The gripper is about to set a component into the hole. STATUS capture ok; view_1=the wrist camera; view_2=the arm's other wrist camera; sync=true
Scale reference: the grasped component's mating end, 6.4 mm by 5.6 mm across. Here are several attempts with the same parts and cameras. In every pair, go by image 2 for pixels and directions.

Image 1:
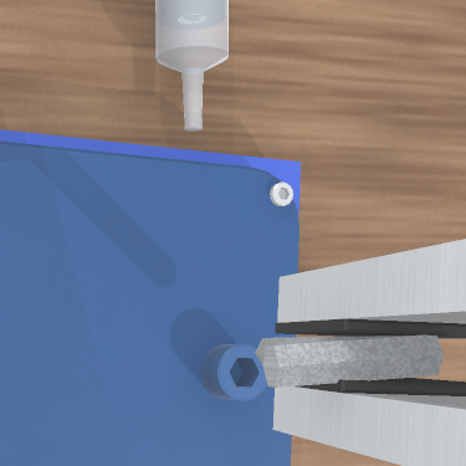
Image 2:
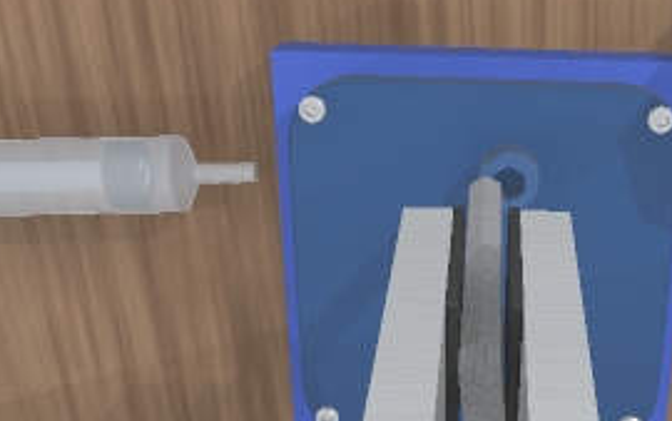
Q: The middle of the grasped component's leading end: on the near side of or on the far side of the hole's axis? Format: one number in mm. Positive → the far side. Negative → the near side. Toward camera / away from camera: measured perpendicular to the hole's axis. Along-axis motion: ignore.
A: -1
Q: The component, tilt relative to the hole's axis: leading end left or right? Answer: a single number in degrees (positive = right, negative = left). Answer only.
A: -0.5
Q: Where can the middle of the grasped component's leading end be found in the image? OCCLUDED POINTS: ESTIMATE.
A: (485, 190)
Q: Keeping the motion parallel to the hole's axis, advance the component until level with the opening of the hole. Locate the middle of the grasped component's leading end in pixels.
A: (486, 178)
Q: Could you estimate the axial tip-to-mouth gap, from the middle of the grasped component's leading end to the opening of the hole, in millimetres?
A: 9 mm

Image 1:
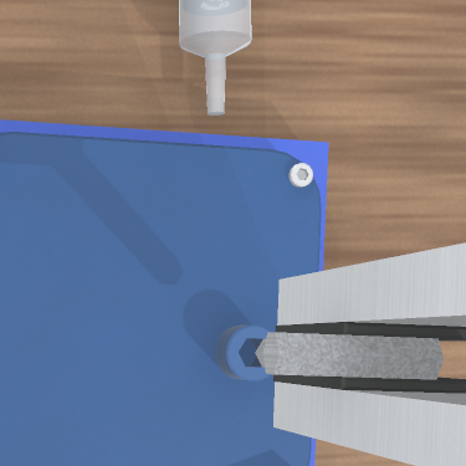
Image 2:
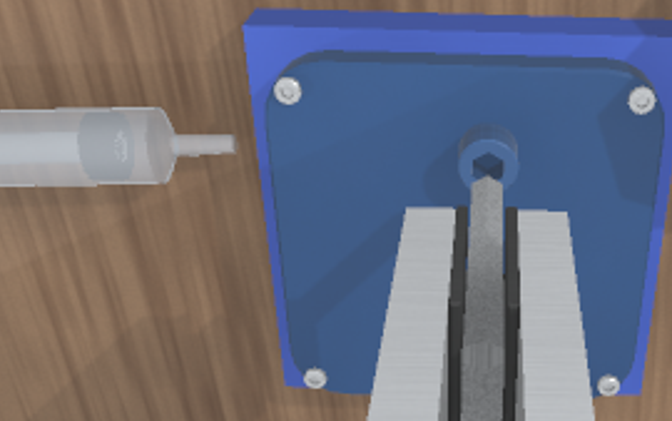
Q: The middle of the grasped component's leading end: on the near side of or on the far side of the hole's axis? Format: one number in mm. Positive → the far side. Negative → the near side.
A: 0
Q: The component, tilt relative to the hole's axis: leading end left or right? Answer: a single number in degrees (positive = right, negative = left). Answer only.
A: 0.0
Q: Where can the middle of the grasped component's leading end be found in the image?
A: (487, 190)
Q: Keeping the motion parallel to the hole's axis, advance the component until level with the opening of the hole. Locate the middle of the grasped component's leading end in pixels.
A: (487, 168)
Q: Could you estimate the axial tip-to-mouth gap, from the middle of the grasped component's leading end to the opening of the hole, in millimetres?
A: 10 mm

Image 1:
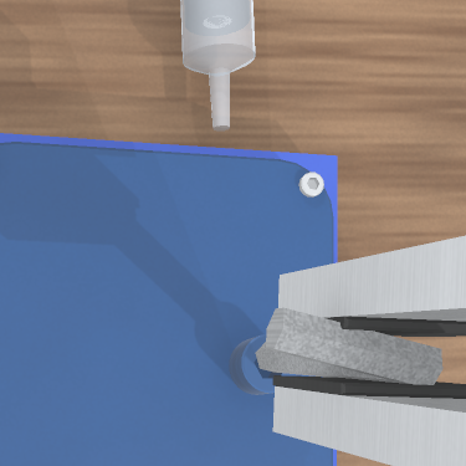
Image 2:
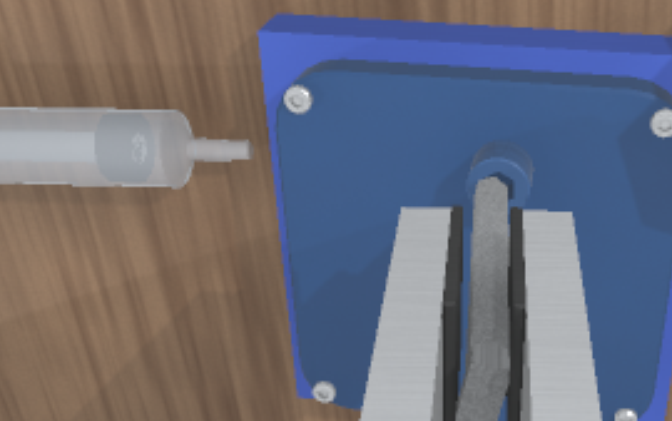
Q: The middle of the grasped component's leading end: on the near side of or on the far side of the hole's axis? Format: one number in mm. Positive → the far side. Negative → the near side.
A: 1
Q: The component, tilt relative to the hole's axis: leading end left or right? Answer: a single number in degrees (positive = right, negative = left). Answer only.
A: -5.8
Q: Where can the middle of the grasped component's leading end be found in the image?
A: (490, 190)
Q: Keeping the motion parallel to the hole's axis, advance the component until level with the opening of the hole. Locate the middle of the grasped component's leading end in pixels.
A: (491, 190)
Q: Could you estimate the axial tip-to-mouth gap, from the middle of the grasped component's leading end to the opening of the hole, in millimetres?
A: 0 mm
